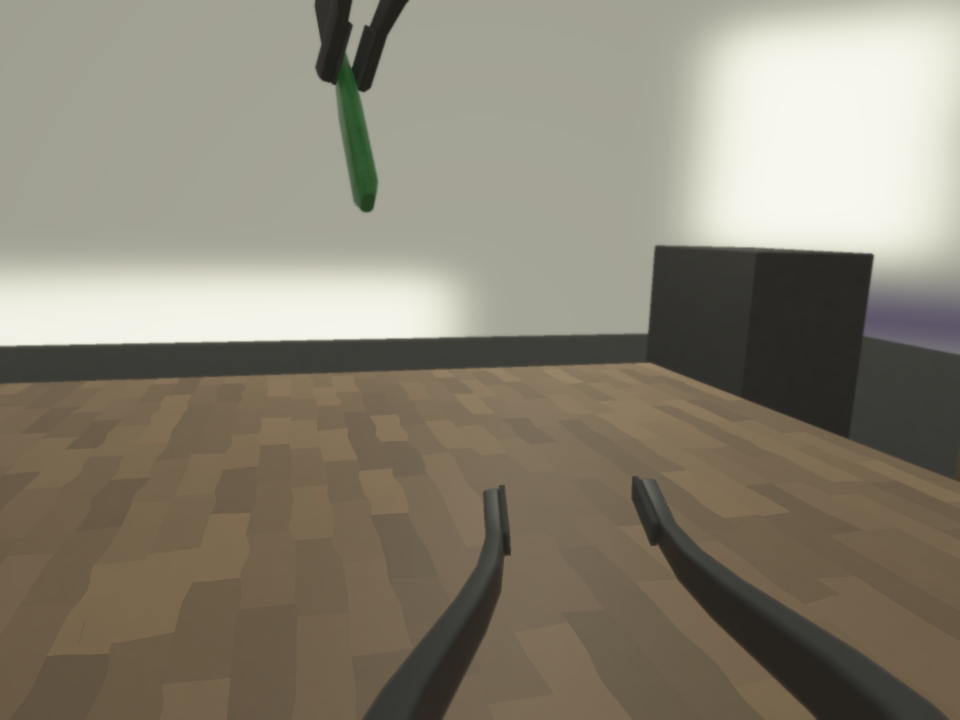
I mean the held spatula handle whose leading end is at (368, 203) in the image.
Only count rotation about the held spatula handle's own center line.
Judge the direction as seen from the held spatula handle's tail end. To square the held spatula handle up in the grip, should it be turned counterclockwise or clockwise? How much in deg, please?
16° counterclockwise
